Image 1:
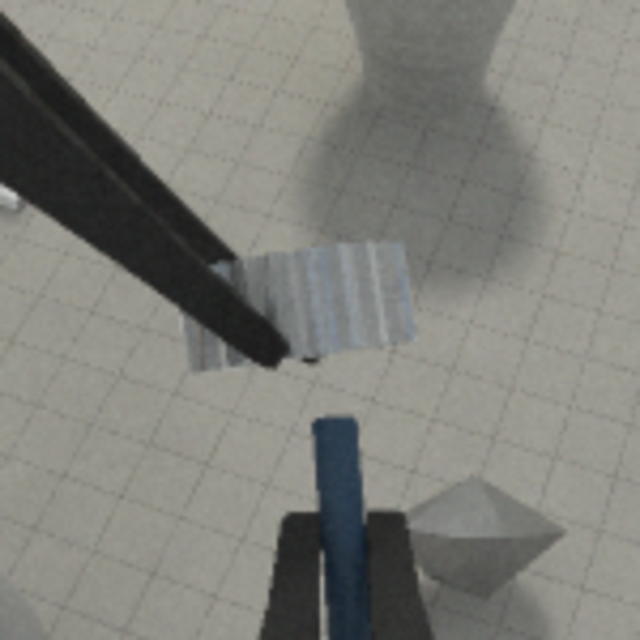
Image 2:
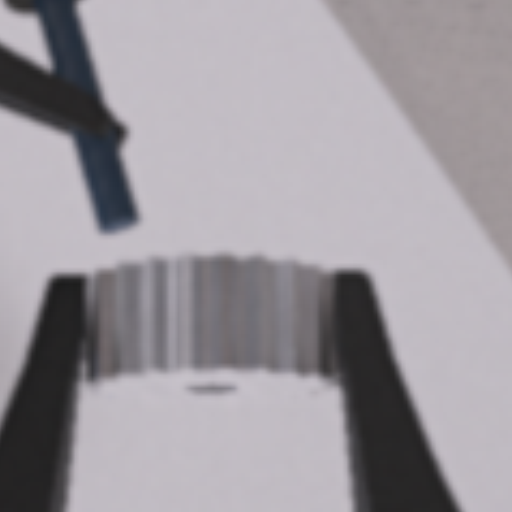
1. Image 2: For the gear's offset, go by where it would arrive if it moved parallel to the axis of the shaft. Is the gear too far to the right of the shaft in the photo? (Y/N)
Y

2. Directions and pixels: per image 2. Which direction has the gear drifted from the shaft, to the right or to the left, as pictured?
It has drifted to the right.

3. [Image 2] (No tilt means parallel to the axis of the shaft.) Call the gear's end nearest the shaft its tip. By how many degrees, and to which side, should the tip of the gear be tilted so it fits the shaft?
16.4° to the left

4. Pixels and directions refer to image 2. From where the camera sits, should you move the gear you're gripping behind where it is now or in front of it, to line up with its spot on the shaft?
Behind

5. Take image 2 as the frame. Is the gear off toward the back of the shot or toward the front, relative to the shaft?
Toward the front

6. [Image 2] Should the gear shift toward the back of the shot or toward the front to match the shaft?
Toward the back
